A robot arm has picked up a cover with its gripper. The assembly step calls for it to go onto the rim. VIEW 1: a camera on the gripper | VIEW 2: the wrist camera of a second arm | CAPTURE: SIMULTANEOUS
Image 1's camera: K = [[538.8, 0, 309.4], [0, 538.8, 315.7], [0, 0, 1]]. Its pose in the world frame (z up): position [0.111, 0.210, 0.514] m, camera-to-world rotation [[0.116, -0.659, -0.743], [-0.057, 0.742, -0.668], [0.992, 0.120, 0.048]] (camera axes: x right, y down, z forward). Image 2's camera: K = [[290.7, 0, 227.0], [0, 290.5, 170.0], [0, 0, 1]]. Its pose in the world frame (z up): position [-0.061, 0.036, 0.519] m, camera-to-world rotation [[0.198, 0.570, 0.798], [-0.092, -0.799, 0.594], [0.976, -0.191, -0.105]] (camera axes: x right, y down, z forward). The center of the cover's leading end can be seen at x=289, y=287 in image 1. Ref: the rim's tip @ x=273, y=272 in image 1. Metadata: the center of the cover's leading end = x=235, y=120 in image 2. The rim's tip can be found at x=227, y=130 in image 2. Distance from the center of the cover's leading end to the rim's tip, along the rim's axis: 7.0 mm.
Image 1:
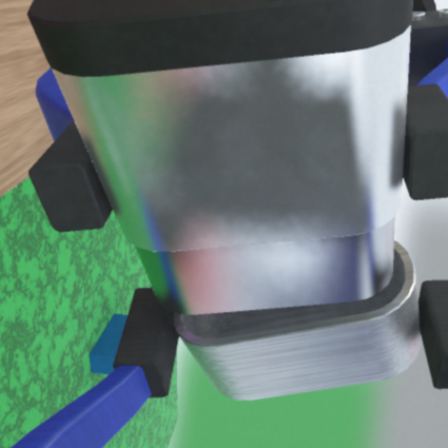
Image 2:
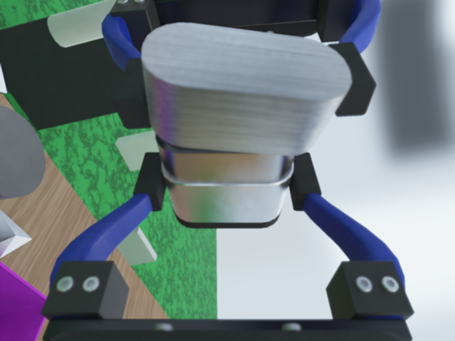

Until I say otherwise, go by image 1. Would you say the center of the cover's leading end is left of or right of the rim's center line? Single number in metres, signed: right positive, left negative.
0.0033

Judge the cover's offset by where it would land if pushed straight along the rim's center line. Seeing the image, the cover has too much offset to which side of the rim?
The right

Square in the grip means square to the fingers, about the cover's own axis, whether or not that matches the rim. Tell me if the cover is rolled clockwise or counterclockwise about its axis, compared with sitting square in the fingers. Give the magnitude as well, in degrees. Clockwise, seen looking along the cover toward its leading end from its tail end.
clockwise, 1°

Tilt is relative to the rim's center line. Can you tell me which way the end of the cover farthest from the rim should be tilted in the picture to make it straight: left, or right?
Left

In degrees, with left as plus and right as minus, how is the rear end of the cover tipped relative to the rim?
-8°

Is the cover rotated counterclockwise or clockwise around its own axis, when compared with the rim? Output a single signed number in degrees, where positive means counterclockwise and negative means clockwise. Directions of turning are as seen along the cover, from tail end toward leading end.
0

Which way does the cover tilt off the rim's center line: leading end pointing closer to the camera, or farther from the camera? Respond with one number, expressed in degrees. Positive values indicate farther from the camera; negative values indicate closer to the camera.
-3

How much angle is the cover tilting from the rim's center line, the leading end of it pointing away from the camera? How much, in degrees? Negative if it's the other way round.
-3

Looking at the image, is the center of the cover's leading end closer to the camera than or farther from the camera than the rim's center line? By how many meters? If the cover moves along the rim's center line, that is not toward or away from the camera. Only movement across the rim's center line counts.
farther, 0.0013 m

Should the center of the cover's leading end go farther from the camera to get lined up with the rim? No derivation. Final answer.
no
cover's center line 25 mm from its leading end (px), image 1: x=310, y=343
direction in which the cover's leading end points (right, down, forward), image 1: [-0.21, -0.60, -0.77]
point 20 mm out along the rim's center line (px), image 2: x=227, y=89
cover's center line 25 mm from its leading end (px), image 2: x=248, y=64
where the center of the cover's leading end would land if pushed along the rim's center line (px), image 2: x=235, y=133
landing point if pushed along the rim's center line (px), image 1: x=286, y=266
